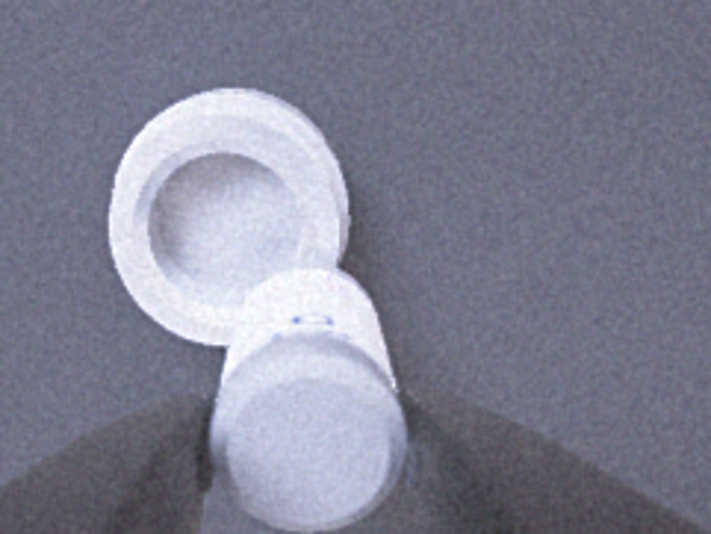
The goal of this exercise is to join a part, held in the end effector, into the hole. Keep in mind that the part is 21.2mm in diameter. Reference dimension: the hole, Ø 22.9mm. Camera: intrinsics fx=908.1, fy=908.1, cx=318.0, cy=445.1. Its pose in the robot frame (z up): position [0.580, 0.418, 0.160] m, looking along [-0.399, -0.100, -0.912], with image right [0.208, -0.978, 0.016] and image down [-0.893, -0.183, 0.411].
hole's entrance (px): (224, 236)
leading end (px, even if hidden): (306, 328)
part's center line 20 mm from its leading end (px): (307, 373)
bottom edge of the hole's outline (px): (228, 312)
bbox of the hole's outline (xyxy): [145, 154, 303, 312]
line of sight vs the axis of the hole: 12°
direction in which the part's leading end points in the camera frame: [-0.02, -0.41, 0.91]
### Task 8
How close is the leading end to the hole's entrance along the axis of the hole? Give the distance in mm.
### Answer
Hard to tell when looking along the axis: roughly 0 to 12 mm. A side view would settle it.
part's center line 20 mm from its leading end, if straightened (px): (307, 373)
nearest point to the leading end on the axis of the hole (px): (224, 236)
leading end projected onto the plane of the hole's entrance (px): (306, 328)
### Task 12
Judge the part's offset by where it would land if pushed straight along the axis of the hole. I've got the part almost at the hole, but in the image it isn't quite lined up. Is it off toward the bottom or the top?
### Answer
bottom
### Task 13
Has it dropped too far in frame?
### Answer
Yes
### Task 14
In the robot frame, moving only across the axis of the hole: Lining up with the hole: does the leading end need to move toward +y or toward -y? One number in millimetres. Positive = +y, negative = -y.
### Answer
14.4
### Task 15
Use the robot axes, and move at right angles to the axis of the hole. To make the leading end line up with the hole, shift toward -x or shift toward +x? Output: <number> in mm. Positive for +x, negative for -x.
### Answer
11.1
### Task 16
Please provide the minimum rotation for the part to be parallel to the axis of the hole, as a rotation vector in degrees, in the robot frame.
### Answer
[0, 0, 0]
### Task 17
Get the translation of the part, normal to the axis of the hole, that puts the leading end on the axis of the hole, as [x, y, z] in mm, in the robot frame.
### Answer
[11.1, 14.4, 0.0]
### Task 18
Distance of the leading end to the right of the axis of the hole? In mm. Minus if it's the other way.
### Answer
11.8
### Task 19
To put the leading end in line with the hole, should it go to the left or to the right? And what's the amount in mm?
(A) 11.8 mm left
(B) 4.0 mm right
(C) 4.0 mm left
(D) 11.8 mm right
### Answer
A
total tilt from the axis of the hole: 0°
